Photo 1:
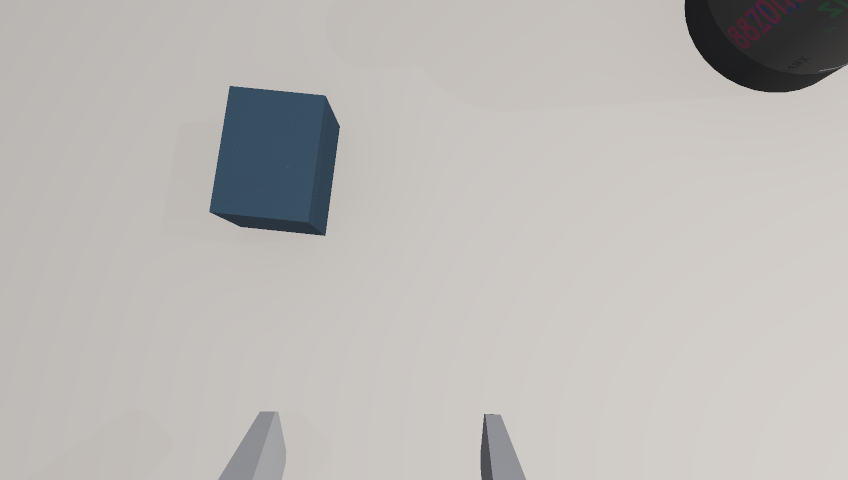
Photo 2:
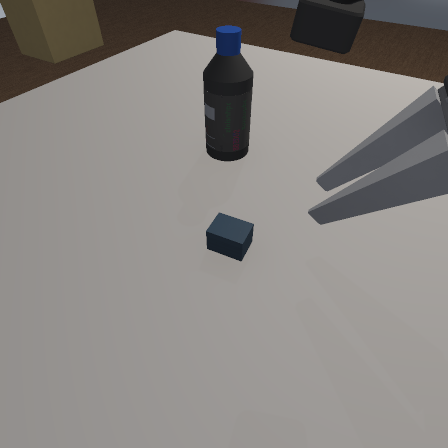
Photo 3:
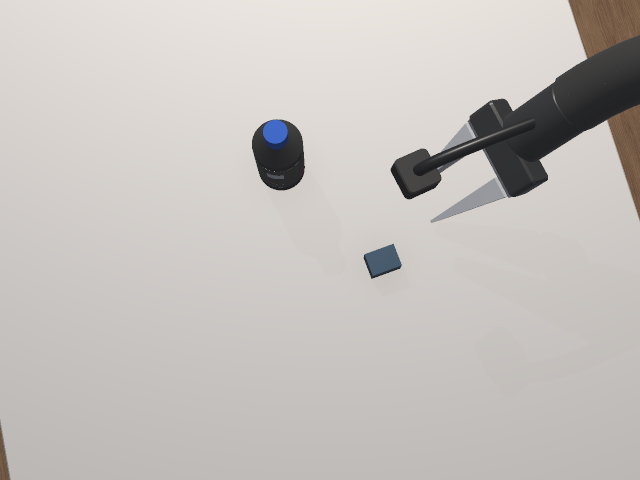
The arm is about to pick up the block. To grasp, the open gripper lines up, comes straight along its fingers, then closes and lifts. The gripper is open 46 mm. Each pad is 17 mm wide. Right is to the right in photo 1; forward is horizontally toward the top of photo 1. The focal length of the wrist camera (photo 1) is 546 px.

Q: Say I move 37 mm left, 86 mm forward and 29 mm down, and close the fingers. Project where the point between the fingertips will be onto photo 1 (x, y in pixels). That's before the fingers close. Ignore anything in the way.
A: [271, 117]

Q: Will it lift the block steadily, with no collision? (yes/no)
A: yes
